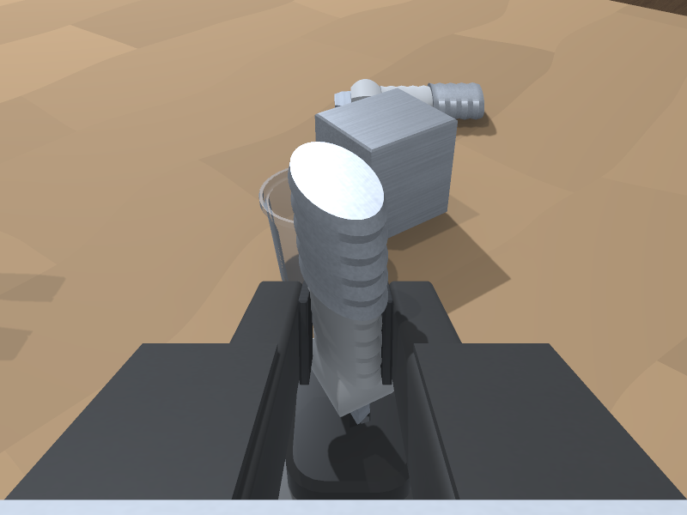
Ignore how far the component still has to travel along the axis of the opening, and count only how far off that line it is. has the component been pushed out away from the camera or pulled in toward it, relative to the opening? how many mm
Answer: pulled in toward the camera, 3.3 mm

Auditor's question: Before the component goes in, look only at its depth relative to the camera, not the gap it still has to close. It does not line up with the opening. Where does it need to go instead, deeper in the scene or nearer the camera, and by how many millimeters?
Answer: Deeper in the scene, 3.3 mm

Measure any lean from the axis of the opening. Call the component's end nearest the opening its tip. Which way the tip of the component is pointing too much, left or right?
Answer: It points too much to the right.

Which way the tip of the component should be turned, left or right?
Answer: It should be turned to the left.

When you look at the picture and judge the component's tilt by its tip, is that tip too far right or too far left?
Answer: The tip is too far right.

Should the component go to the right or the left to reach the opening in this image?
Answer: The right

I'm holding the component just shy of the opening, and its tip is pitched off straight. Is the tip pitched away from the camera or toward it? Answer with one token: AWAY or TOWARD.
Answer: AWAY

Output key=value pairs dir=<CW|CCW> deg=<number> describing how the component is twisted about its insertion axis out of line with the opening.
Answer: dir=CCW deg=27

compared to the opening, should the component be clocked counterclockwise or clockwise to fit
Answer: clockwise
